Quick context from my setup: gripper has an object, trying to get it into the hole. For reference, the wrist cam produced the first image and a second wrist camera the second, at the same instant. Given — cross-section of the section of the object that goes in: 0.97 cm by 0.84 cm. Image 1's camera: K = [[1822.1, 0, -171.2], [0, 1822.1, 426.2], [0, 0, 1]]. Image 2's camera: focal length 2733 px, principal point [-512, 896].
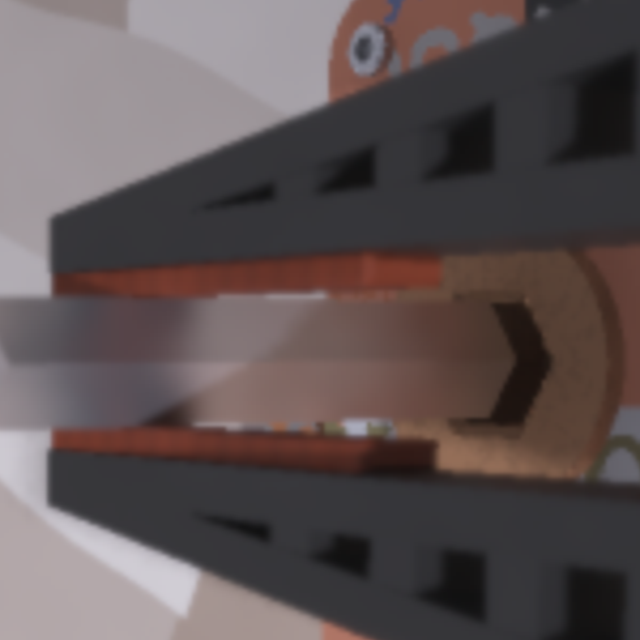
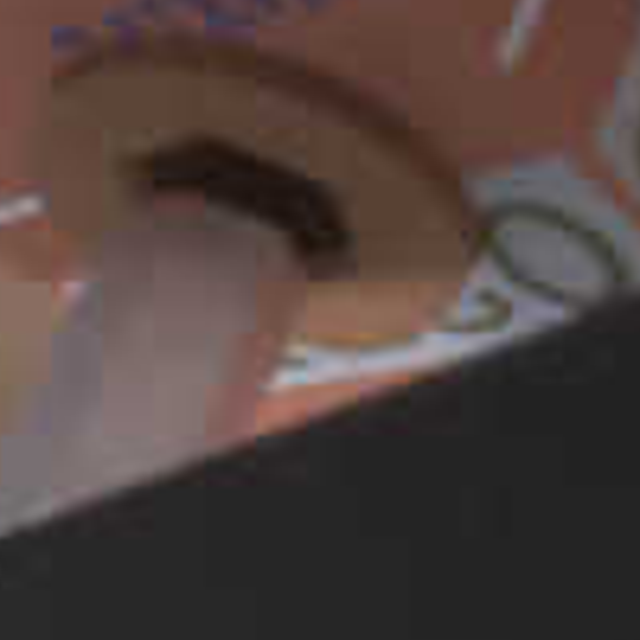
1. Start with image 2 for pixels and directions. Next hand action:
It's lined up and straight, so slide it straight in.
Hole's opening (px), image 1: [486, 364]
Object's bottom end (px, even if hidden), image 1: [470, 359]
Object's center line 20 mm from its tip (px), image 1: [258, 361]
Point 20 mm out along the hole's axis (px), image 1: [277, 364]
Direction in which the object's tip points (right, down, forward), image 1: [0.89, -0.02, 0.45]
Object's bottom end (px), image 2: [218, 242]
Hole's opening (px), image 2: [238, 216]
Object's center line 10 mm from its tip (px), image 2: [134, 424]
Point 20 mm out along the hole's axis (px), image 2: [67, 583]
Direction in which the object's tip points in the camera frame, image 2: [0.44, -0.88, 0.18]
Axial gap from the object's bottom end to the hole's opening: 1.7 mm
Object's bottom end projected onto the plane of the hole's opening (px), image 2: [232, 212]
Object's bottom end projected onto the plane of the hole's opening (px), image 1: [486, 359]
